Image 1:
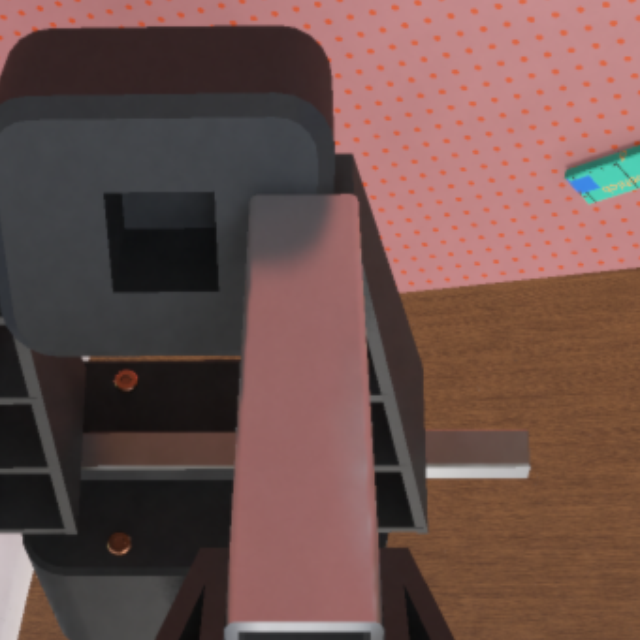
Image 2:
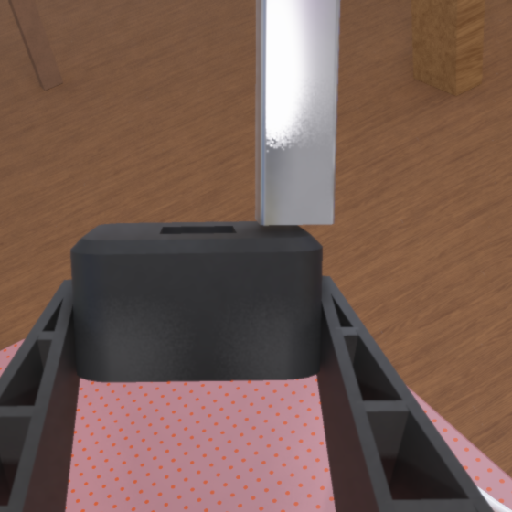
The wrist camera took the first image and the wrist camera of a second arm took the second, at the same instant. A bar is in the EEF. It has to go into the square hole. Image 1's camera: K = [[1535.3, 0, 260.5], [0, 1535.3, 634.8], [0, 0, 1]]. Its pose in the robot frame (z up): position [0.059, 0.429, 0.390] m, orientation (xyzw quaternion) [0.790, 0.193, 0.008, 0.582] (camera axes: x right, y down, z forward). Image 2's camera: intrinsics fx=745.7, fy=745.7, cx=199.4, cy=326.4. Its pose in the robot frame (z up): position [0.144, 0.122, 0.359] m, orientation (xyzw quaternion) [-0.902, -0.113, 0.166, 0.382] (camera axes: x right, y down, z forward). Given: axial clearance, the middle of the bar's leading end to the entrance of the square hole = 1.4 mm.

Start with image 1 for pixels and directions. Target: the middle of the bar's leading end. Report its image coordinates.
(303, 244)
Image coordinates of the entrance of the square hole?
(162, 243)
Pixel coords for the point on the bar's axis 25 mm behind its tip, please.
(303, 336)
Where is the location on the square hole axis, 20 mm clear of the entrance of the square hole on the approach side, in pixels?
(152, 314)
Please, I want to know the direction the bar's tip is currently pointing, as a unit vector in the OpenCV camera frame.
[0.02, -0.66, 0.75]
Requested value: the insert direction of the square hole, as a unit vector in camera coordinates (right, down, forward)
[0.02, -0.66, 0.75]
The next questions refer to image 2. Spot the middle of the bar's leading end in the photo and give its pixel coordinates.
(293, 221)
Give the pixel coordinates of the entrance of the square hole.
(197, 229)
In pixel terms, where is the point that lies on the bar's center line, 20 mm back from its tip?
(294, 123)
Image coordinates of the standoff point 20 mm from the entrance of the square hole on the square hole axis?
(196, 131)
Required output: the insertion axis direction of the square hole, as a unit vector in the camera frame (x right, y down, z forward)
[0.01, 0.97, 0.23]
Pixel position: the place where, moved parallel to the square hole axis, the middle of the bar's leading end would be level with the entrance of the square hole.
(293, 228)
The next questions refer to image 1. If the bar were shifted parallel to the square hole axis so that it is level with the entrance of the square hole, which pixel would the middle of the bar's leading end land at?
(303, 239)
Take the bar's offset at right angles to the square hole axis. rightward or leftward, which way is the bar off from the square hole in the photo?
rightward
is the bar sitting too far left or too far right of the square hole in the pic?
too far right
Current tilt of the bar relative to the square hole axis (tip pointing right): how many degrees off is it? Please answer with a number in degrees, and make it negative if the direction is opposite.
0
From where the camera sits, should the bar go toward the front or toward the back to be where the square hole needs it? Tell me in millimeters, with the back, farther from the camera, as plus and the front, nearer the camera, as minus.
+2 mm
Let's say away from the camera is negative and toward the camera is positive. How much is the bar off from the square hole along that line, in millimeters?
+2 mm
